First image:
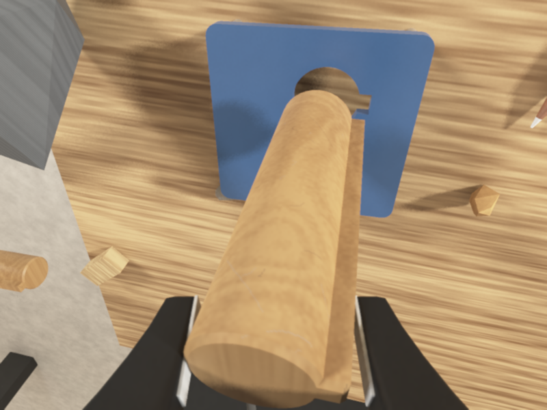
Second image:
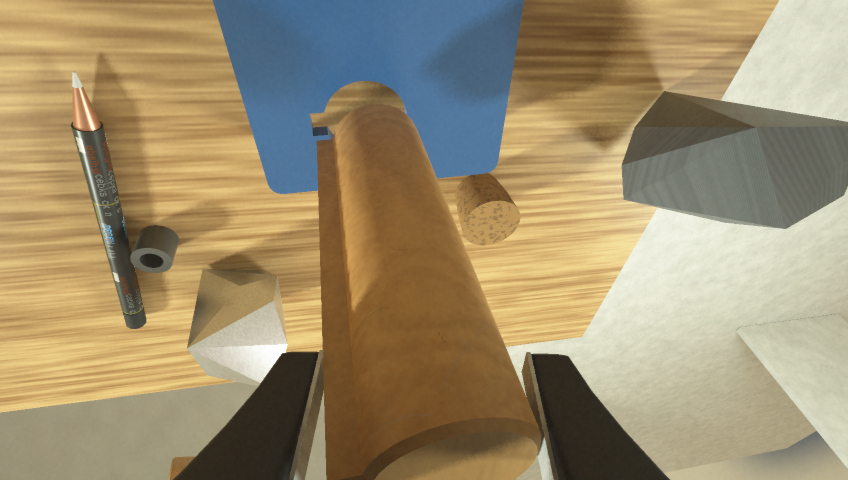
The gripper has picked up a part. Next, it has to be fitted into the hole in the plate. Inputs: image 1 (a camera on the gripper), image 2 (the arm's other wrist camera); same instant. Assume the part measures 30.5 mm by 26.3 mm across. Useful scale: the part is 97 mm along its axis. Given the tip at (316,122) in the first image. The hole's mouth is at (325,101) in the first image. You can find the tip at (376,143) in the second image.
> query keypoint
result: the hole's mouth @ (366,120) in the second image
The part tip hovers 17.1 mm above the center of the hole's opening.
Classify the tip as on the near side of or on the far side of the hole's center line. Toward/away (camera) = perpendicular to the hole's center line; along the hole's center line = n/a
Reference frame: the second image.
near side
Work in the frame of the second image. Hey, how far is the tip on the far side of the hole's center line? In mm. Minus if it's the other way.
-1.5
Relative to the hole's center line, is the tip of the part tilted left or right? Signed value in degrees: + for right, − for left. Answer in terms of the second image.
-1.1
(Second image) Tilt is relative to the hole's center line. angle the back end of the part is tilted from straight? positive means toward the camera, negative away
+3.9°
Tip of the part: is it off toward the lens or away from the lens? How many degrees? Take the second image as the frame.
Away from the lens, 3.9°
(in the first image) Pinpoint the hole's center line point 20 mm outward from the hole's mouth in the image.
(320,121)
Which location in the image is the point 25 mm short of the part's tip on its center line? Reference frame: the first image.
(307,158)
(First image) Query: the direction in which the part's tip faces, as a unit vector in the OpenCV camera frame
[0.21, -0.64, 0.74]
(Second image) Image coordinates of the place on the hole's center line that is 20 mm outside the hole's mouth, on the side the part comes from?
(372,154)
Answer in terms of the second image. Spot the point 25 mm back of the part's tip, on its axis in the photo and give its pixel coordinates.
(387,189)
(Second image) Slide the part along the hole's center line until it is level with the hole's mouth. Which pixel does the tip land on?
(370,115)
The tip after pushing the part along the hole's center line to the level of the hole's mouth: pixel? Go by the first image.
(321,105)
